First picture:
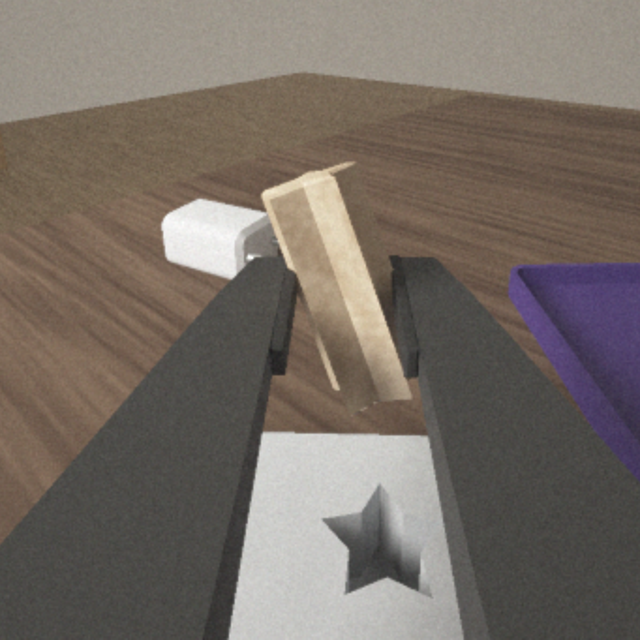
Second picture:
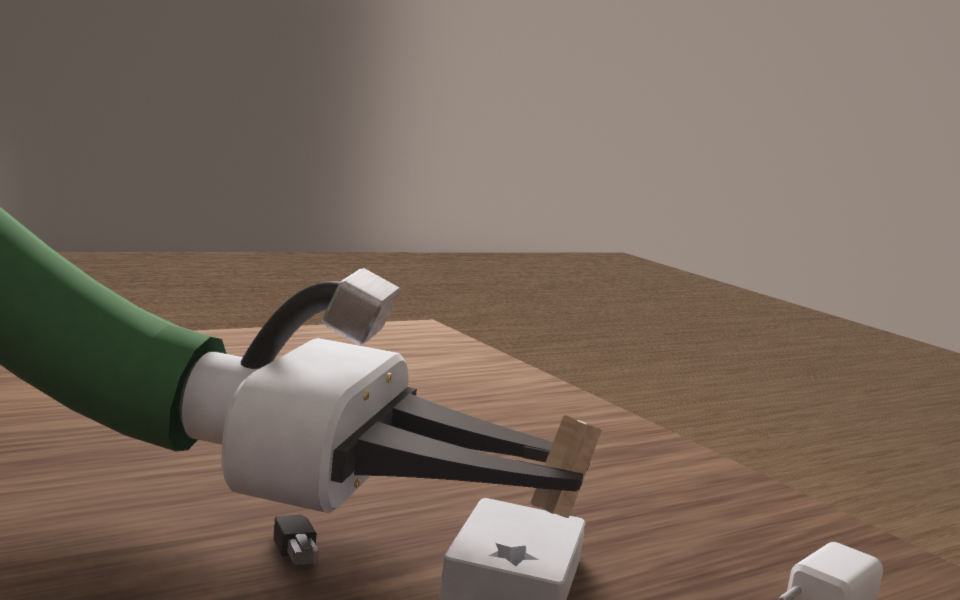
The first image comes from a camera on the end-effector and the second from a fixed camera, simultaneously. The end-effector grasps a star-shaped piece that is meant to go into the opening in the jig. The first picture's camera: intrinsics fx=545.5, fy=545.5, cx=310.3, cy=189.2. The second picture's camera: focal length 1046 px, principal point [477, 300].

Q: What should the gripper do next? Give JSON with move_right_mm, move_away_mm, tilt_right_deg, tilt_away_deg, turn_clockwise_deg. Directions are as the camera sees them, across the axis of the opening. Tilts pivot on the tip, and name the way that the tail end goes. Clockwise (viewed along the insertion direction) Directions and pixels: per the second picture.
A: {"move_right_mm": -13.5, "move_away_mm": 1.4, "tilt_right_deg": -13, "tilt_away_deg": -18, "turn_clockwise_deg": 0}
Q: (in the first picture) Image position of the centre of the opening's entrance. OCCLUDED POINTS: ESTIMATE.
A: [384, 539]
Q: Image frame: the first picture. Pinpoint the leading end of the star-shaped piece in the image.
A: [380, 386]
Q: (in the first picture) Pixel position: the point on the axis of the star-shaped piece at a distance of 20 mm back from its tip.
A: [348, 297]
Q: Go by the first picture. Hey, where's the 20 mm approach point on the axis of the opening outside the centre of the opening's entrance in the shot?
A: [386, 461]
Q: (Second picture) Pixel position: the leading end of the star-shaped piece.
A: [547, 510]
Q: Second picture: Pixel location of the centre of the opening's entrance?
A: [512, 553]
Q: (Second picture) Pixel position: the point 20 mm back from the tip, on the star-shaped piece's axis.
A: [562, 470]
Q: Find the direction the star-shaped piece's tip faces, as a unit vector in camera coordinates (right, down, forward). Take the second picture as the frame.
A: [-0.36, 0.93, -0.08]
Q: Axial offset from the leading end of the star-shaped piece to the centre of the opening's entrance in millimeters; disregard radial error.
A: 25.4 mm
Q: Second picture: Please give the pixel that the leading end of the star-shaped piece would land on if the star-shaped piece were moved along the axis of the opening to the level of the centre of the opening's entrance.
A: [540, 559]
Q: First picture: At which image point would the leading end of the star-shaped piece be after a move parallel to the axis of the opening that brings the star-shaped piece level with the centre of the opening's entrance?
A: [378, 481]
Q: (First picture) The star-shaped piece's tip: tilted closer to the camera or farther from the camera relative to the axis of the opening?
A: closer
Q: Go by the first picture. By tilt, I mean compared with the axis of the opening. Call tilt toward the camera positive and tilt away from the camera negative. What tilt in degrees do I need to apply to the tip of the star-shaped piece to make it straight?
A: -9°
